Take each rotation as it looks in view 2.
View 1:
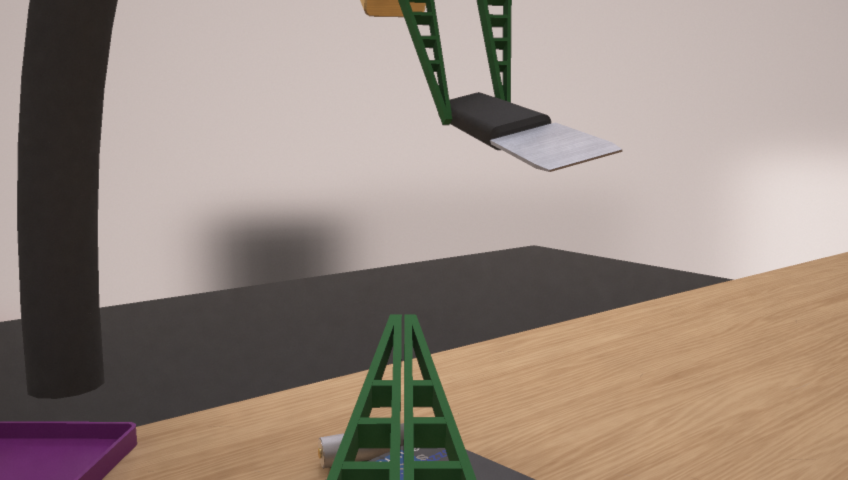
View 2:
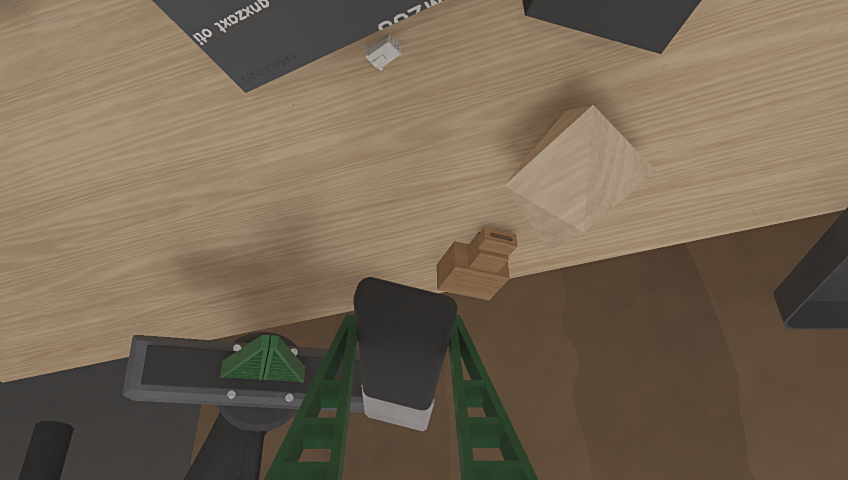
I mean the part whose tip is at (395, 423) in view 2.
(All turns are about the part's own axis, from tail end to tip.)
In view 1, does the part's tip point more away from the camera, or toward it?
toward
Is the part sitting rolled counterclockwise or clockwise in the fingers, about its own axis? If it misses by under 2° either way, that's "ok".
clockwise
